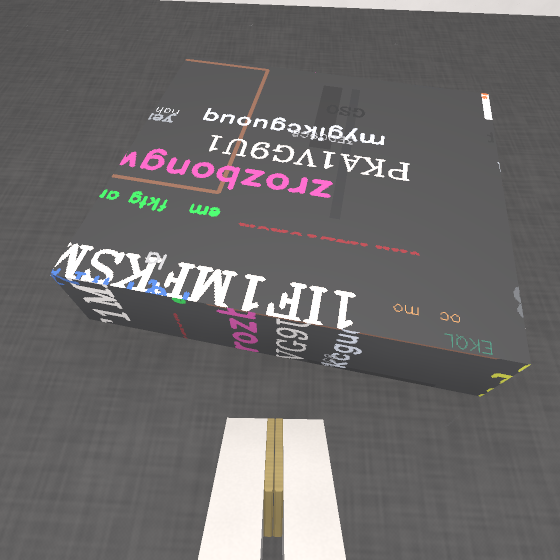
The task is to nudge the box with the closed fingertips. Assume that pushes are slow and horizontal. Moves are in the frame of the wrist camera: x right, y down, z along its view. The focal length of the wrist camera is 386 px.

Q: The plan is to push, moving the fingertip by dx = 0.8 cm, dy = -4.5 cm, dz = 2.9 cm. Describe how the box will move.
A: It slides along with almost no turn.
